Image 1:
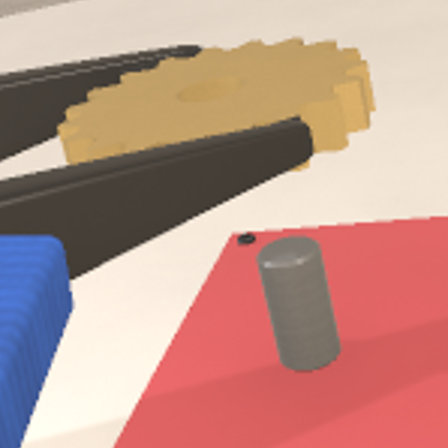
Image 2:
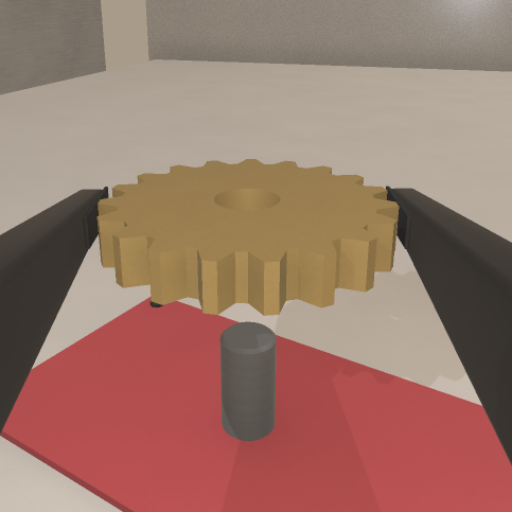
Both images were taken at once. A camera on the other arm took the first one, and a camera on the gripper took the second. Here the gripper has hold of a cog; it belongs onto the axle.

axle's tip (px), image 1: (287, 249)
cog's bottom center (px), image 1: (221, 135)
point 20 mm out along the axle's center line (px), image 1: (267, 155)
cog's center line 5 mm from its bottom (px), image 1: (215, 110)
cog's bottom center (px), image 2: (247, 241)
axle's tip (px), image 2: (248, 334)
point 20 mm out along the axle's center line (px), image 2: (247, 254)
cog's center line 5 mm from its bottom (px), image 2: (247, 218)
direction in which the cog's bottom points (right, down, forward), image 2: [0.01, 0.95, 0.32]
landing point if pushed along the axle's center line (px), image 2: (247, 354)
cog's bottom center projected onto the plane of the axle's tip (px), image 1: (250, 261)

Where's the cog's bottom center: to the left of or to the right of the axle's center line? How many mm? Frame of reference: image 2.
0 mm

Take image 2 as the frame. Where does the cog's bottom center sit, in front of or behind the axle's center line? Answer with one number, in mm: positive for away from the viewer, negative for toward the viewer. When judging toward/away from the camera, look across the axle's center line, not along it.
-8

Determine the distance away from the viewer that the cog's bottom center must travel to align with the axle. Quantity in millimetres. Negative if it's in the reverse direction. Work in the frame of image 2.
8

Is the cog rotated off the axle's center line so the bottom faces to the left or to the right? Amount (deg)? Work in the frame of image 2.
0.0°

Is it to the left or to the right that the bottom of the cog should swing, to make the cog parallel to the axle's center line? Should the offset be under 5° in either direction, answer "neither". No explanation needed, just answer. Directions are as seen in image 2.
neither
